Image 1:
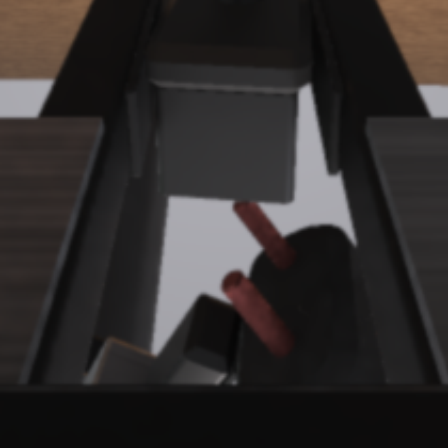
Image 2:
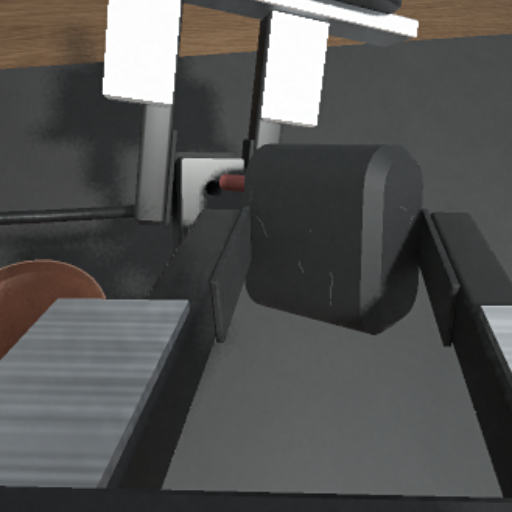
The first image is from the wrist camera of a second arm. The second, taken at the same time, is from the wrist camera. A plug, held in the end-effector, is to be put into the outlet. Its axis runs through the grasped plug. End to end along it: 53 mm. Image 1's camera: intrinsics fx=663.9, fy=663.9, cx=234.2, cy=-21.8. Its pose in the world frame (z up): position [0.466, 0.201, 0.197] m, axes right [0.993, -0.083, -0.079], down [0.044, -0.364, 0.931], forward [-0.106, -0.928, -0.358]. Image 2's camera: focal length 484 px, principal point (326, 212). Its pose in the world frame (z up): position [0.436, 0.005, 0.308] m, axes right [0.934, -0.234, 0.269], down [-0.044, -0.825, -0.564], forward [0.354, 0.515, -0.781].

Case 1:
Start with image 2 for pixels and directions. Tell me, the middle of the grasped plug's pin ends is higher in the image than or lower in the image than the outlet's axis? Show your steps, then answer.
Leading end at (224, 217), outlet at (214, 219)
Gap along the axis ≈ 19.8 mm
Pushed straight in, it lands at (214, 209)
Its miss has a component of 10.2 px up in the image
Scale that way ≈ 3.2 px/mm
Offset = 10.2 / 3.2 = 3.2 mm
Answer: Higher
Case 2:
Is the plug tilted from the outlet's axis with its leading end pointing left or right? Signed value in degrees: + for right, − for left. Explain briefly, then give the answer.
Leading end at (224, 217)
50 mm back along its center line: (388, 239)
If it were straight, that would be at (270, 251)
The difference has a component of 134.8 px right
At about 4.79 px/mm, that's 134.8 / 4.79 = 28.1 mm
Its tail end leans asin(28.1 / 50) = 34° that way, so its leading end points left
Answer: -34
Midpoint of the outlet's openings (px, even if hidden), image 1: (238, 127)
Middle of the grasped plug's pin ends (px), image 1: (235, 236)
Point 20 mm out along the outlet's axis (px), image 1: (237, 225)
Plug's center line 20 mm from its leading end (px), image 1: (297, 314)
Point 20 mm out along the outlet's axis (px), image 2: (224, 228)
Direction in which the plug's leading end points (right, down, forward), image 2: [-0.82, -0.09, 0.56]
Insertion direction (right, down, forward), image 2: [-0.36, -0.11, 0.93]
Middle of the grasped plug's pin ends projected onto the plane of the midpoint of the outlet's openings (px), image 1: (236, 138)
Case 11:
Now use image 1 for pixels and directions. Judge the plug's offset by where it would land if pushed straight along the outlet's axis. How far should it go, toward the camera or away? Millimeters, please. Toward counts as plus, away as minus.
-3.2 mm
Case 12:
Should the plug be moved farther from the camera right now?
Yes
